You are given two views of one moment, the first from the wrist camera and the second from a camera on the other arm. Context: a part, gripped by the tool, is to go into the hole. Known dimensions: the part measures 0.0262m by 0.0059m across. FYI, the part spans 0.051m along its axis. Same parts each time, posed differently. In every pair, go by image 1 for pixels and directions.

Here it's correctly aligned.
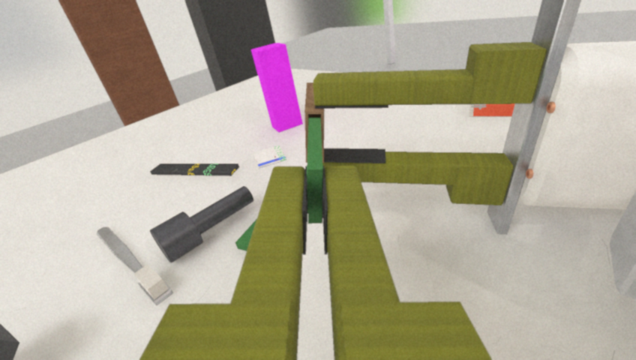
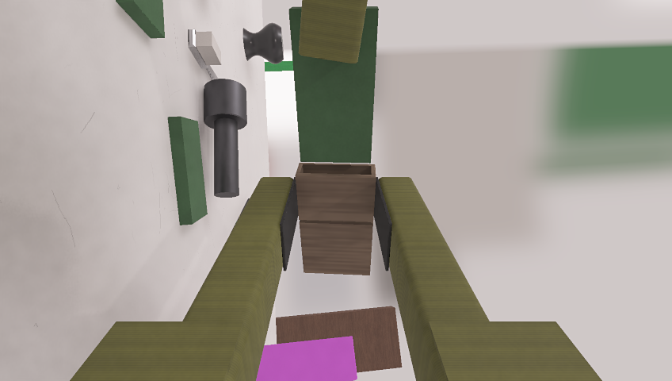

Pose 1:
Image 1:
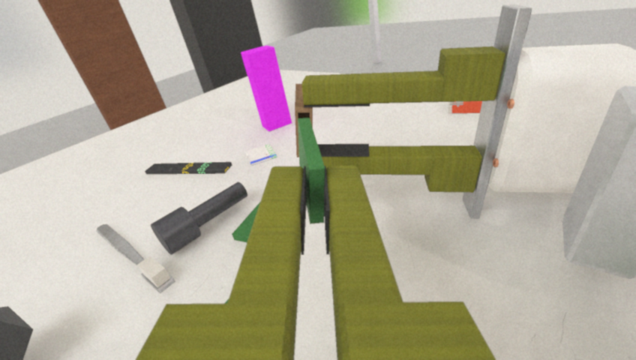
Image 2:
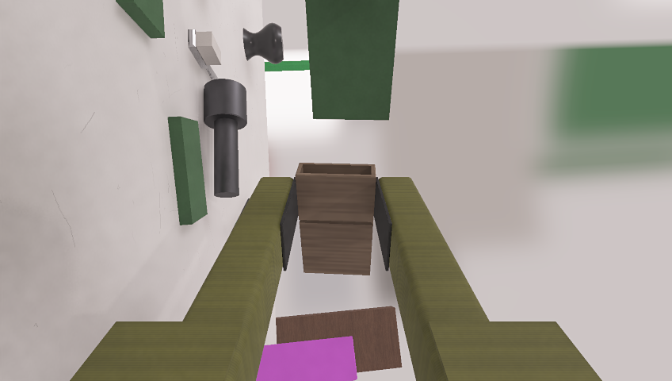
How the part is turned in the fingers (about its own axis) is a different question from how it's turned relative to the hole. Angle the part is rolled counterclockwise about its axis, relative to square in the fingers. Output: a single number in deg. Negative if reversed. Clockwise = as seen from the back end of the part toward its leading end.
0.0
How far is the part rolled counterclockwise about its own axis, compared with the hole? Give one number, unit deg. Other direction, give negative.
0.0
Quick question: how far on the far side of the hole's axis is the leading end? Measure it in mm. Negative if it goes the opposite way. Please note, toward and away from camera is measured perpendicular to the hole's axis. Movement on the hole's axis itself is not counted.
-5
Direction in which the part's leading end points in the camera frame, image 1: [-0.13, -0.53, 0.84]

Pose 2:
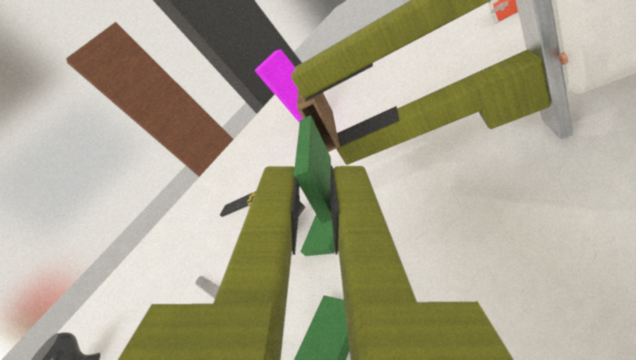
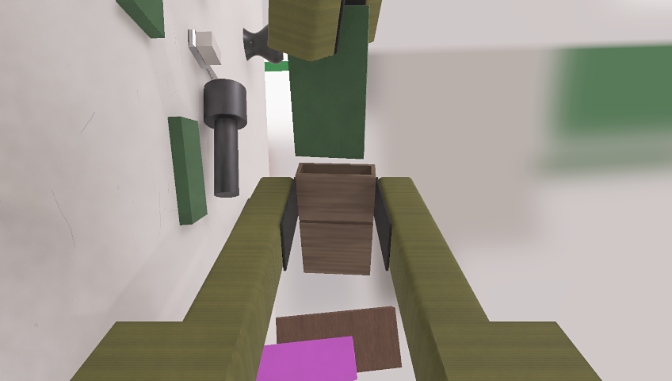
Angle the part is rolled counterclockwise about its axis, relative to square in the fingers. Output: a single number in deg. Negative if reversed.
23.9
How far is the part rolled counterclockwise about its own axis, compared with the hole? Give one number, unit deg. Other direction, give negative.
-3.0
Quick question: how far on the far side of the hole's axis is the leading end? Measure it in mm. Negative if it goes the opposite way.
4
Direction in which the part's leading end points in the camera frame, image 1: [0.00, -0.57, 0.82]

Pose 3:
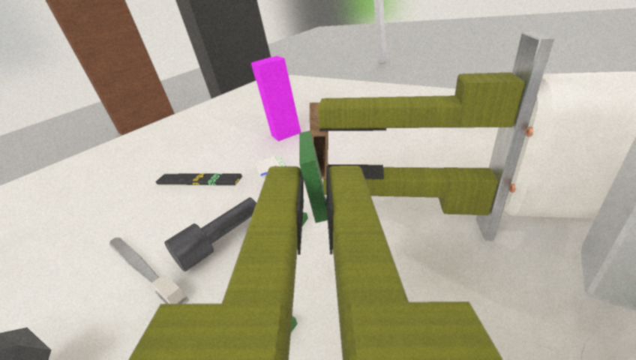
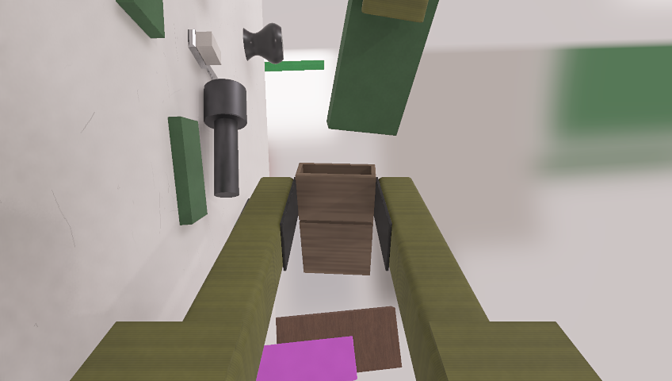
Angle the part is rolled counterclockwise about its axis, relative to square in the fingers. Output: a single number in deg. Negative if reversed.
13.2
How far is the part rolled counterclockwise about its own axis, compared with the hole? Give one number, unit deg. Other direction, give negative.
12.8
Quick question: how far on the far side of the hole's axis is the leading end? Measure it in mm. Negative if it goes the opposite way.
-10
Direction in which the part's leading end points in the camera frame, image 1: [-0.06, -0.36, 0.93]

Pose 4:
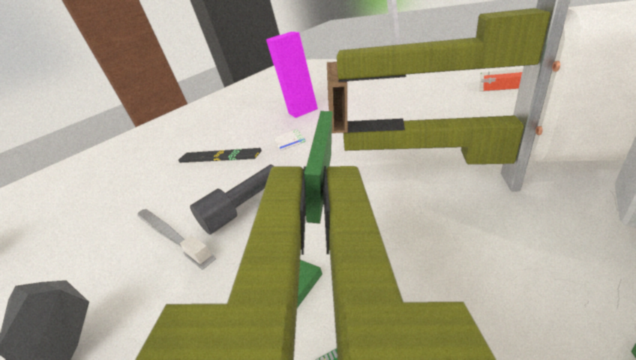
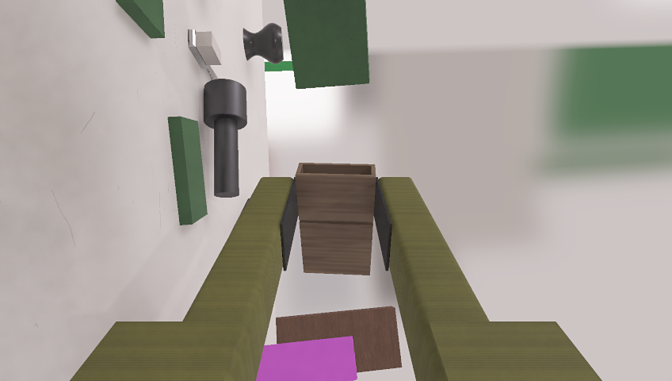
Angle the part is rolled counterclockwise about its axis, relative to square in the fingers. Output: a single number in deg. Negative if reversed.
0.4
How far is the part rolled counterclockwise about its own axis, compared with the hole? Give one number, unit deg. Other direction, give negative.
-3.1
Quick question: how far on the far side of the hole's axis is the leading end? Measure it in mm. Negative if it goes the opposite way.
0
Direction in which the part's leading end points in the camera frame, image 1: [0.12, -0.62, 0.77]
